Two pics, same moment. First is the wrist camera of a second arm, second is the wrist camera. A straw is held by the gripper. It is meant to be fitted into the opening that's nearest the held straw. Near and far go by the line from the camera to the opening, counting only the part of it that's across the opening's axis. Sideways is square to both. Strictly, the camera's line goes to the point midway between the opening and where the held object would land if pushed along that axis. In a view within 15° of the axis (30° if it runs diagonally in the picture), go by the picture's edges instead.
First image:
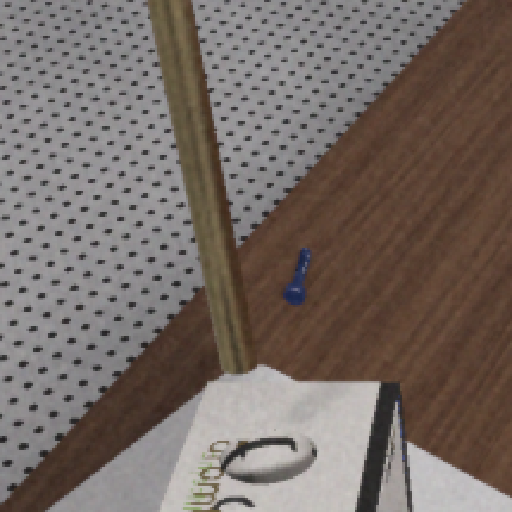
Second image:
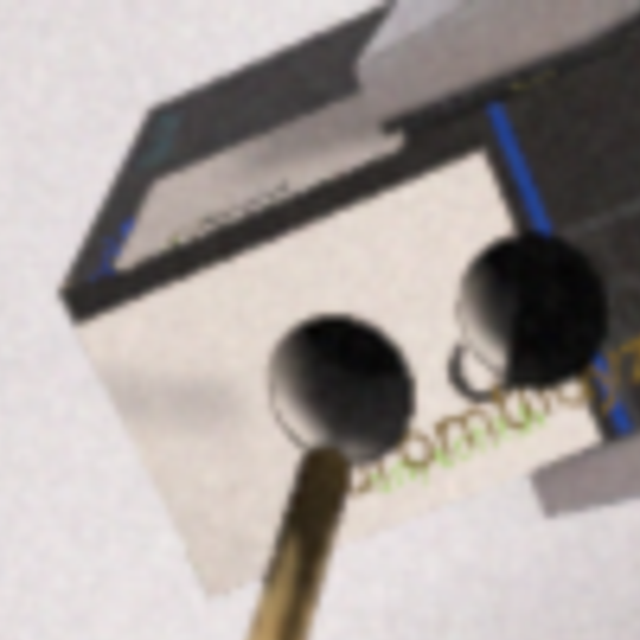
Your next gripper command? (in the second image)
It's lined up and straight, so push it straight in.
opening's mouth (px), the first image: [268, 455]
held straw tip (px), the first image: [239, 365]
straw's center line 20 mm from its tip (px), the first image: [206, 192]
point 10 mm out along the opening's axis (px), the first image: [254, 382]
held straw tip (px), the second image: [325, 472]
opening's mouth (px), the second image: [340, 392]
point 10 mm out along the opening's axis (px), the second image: [326, 441]
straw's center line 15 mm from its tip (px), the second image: [302, 552]
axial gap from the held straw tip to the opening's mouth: 11.8 mm
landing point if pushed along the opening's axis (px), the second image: [342, 414]
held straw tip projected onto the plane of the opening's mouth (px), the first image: [256, 452]
